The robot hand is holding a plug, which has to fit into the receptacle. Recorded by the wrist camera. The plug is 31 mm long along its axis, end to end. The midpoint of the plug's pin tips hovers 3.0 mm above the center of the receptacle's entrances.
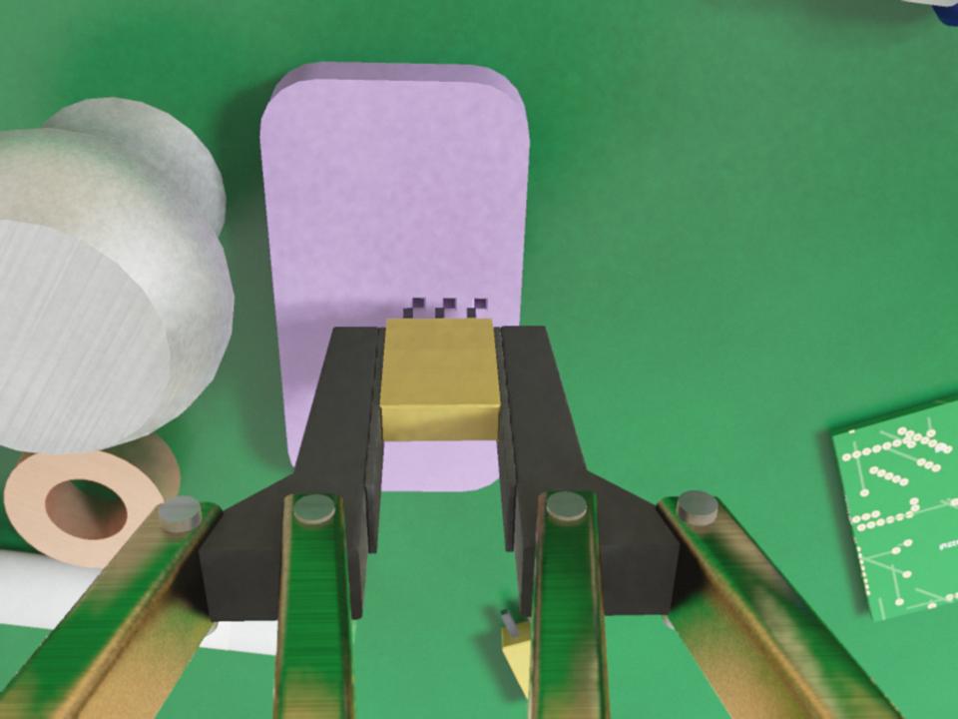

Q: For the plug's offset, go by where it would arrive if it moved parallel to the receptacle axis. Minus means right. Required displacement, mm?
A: -2 mm
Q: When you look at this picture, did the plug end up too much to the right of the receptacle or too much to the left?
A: left
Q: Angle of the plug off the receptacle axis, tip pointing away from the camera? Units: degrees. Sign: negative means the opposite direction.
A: +1
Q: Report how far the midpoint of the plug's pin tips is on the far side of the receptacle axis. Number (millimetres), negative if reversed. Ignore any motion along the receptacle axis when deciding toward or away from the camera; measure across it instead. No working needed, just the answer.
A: 0
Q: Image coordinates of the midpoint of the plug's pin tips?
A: (439, 311)
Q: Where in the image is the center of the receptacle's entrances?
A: (449, 304)
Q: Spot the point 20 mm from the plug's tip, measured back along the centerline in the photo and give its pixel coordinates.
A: (440, 378)
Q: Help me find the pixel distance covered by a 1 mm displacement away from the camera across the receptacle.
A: 5.3
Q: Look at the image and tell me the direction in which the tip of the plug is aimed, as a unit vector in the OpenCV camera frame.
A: [-0.04, -0.53, 0.85]
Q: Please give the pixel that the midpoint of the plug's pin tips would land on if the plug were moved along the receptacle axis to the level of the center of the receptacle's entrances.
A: (439, 302)
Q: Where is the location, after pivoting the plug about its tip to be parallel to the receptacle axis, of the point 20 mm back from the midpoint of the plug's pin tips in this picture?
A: (438, 381)
